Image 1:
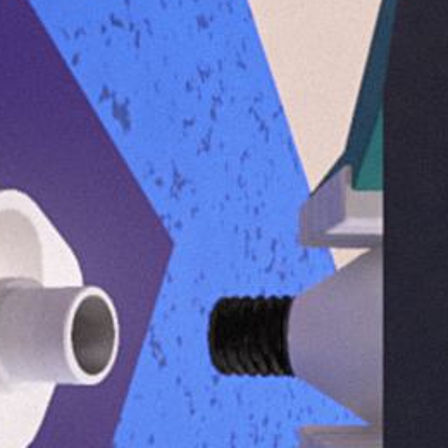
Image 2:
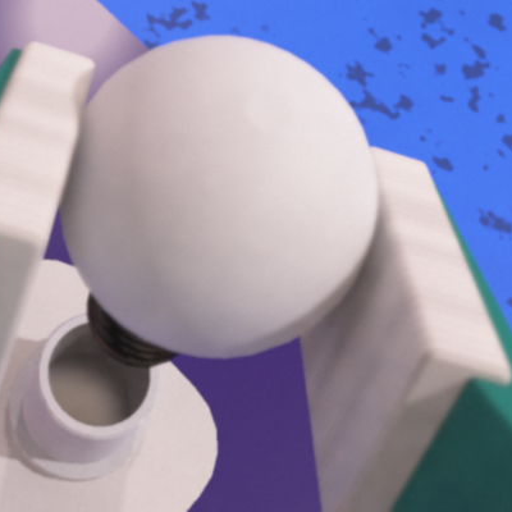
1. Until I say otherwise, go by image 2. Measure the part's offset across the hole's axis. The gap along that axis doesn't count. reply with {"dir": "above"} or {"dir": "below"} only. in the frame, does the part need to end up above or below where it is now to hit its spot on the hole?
{"dir": "above"}

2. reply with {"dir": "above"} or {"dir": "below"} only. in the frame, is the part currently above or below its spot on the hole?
{"dir": "below"}

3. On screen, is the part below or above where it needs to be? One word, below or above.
below
